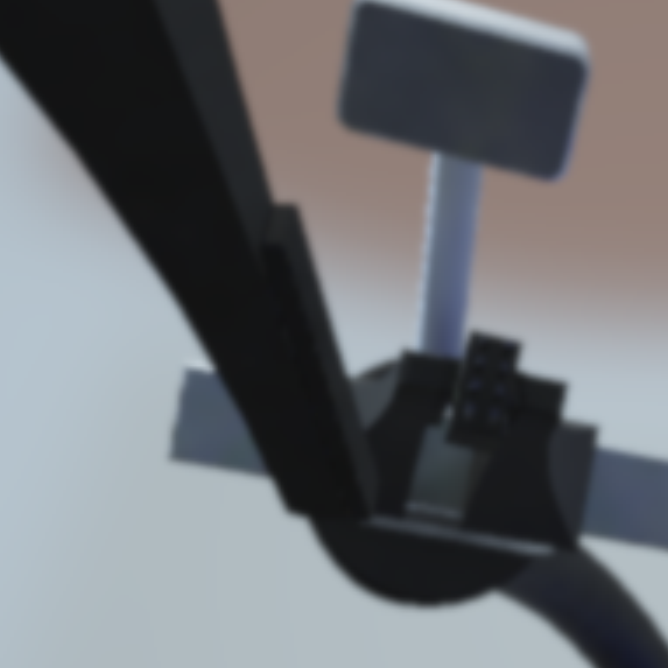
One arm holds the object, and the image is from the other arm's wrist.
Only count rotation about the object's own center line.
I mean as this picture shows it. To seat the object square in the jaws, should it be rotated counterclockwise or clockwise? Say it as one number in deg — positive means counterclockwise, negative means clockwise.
+2
